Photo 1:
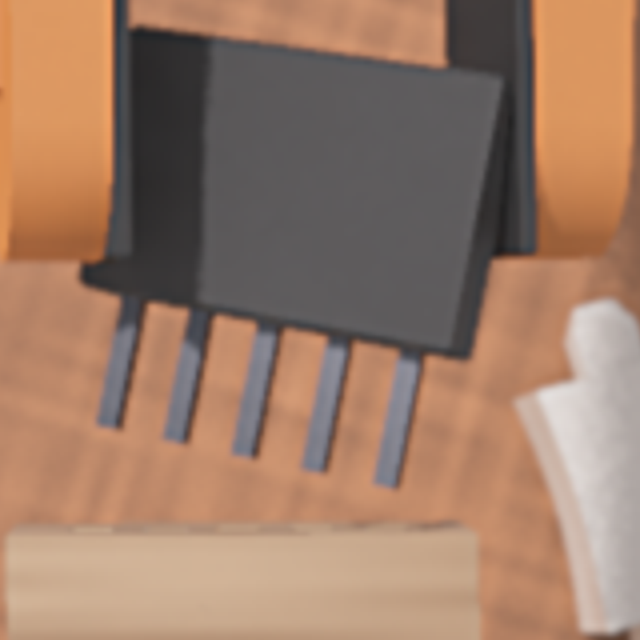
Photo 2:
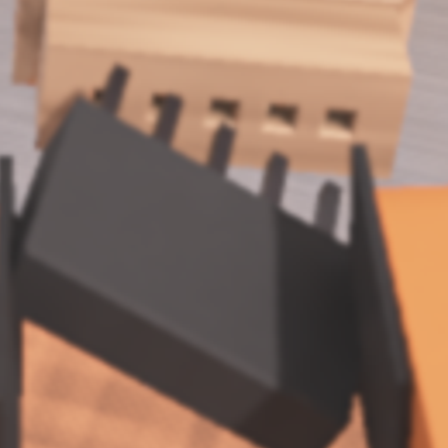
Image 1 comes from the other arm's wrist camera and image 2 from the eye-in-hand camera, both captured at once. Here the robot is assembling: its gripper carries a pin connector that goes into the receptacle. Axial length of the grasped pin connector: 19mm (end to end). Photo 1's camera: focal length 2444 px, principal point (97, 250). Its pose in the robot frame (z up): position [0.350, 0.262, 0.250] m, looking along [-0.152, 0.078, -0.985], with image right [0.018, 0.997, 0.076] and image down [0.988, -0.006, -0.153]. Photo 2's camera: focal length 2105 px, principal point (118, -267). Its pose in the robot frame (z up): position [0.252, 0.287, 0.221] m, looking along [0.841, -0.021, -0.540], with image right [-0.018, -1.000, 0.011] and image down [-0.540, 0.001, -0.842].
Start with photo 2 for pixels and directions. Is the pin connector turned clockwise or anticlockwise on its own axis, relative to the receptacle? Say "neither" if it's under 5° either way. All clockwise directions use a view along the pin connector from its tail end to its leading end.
clockwise
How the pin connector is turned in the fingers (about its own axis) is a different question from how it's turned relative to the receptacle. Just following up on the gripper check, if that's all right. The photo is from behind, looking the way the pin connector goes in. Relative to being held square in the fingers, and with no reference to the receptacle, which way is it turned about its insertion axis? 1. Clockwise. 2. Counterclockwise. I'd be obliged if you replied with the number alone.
1
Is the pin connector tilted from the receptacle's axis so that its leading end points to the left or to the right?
right
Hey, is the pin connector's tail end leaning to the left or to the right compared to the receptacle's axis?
left
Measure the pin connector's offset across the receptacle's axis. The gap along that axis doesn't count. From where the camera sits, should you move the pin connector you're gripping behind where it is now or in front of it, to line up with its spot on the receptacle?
Behind
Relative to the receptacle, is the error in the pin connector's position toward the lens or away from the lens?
Toward the lens
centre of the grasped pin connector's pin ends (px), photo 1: (244, 457)
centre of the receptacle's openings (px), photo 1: (239, 528)
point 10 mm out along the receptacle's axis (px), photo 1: (237, 317)
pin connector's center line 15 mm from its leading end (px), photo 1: (307, 145)
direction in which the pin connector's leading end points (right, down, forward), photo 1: [-0.20, 0.98, -0.06]
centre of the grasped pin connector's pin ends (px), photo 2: (225, 131)
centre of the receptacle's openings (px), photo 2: (222, 113)
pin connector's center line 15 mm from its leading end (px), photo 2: (182, 306)
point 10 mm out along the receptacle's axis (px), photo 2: (234, 221)
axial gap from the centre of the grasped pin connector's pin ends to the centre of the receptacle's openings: 3.4 mm
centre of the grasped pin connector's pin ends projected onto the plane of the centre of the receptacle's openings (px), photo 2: (221, 95)
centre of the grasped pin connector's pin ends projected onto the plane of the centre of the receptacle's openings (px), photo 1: (244, 530)
